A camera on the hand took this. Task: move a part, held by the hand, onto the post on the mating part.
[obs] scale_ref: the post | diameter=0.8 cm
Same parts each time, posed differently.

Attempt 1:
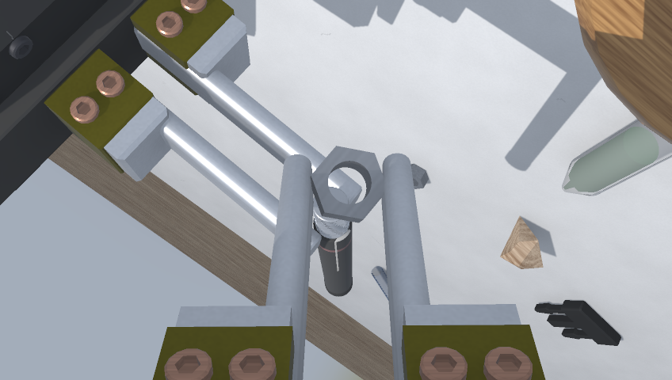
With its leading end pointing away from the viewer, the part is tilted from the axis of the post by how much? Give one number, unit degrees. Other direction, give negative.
9

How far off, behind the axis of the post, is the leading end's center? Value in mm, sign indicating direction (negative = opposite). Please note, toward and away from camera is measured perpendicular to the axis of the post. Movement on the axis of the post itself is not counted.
0.3

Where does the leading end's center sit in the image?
(345, 187)

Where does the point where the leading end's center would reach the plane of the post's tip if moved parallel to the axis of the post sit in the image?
(346, 201)

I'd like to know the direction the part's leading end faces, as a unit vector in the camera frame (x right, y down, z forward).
[-0.10, 0.14, 0.99]

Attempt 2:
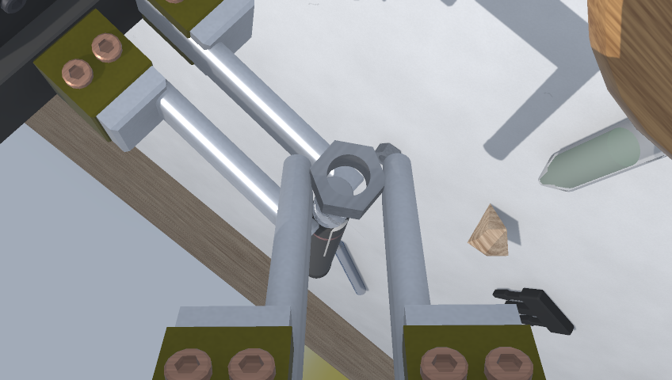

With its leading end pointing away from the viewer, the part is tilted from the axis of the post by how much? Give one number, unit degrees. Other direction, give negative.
-2

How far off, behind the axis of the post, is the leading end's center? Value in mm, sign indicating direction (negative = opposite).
1.3

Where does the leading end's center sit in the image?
(345, 185)

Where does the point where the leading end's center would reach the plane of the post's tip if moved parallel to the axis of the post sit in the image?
(344, 190)

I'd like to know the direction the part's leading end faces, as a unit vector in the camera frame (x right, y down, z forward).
[-0.07, 0.28, 0.96]
